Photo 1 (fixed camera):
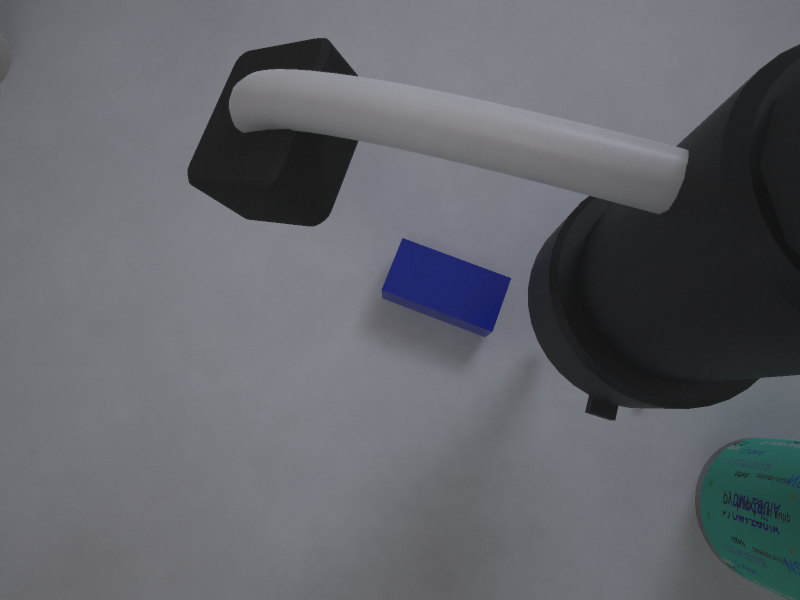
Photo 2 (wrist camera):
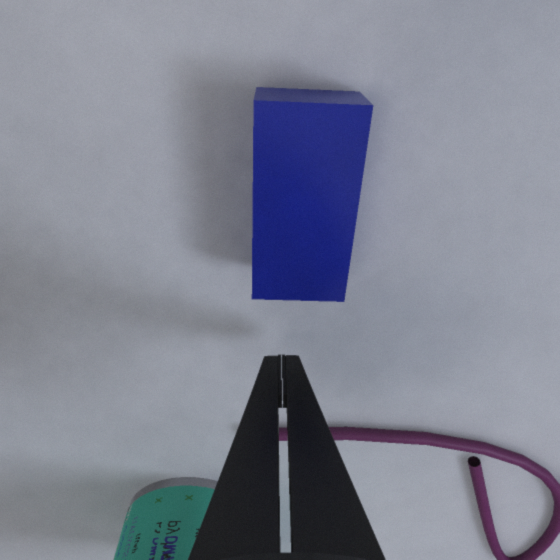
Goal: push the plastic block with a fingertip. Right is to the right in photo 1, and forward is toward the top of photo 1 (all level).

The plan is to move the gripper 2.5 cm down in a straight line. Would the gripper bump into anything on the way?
Yes
